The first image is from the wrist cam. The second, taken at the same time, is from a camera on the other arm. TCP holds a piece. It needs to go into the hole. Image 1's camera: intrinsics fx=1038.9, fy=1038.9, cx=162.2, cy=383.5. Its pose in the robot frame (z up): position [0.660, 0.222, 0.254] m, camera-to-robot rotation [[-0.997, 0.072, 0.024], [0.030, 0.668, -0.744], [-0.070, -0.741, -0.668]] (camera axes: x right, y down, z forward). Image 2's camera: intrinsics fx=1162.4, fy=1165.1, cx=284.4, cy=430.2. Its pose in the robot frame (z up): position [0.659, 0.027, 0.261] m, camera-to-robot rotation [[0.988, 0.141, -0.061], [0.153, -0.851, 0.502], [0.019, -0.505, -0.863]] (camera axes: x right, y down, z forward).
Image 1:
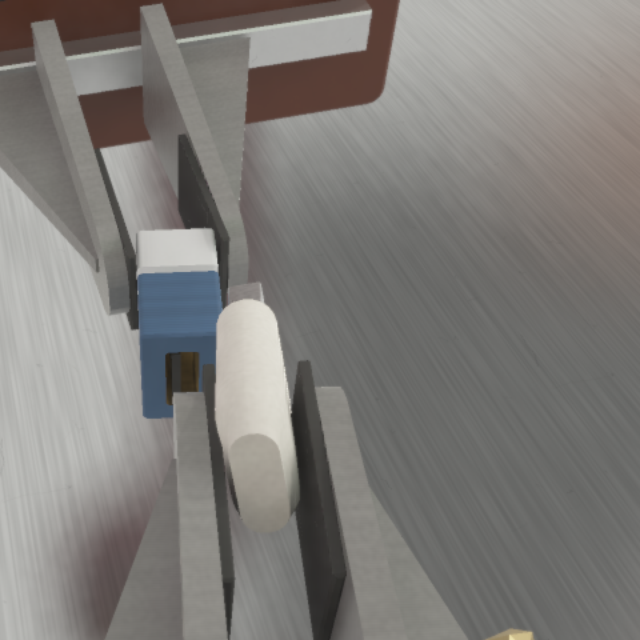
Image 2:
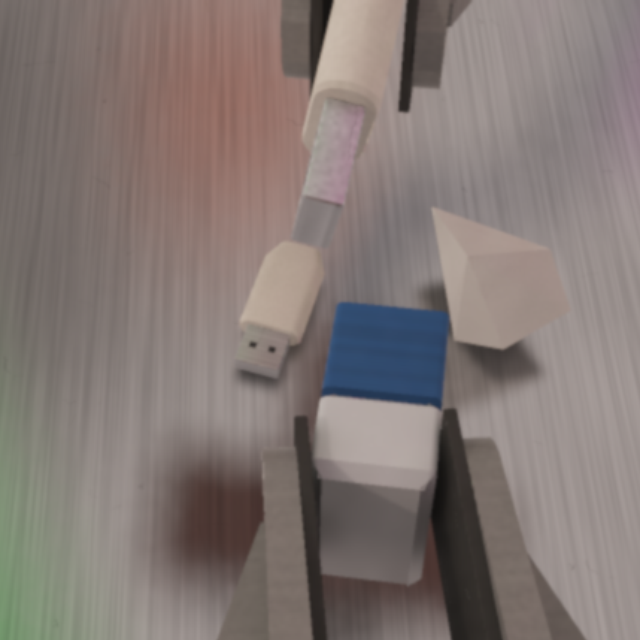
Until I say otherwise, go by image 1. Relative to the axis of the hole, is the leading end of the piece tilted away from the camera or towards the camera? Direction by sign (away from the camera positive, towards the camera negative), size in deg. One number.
25
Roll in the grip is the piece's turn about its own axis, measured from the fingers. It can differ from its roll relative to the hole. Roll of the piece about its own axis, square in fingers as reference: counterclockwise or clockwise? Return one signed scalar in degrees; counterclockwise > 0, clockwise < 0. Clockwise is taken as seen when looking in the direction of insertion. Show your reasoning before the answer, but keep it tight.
Across its leading end, its midline runs from (235, 326) to (267, 321)
Square in the fingers, that would run from (235, 323) to (267, 323)
So it's rolled about 10° counterclockwise
=> 10
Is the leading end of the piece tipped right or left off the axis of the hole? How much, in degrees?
3° right
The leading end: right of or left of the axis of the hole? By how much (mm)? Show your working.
Leading end at (251, 323), hole at (182, 379)
Gap along the axis ≈ 4.3 mm
Pushed straight in, it lands at (248, 301)
Its miss has a component of 73.2 px right
Scale that way ≈ 6.83 px/mm
Offset = 73.2 / 6.83 = 10.7 mm
=> 10.7 mm right
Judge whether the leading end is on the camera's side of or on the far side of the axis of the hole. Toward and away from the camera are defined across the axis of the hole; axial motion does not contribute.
Camera's side
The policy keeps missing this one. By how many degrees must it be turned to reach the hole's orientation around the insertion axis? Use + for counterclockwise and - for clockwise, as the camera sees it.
-11°
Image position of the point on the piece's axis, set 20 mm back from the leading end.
(254, 388)
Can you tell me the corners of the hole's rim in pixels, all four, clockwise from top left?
(165, 352), (199, 351), (198, 403), (166, 405)
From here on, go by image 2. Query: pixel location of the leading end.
(315, 224)
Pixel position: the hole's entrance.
(388, 365)
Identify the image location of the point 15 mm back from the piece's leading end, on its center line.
(343, 103)
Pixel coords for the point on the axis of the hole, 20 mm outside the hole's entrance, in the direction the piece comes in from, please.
(402, 251)
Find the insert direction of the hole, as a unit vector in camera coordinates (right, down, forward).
[-0.15, 0.76, -0.63]
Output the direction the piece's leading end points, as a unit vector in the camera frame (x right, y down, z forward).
[-0.22, 0.95, -0.24]
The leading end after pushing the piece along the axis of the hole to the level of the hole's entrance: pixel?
(310, 250)
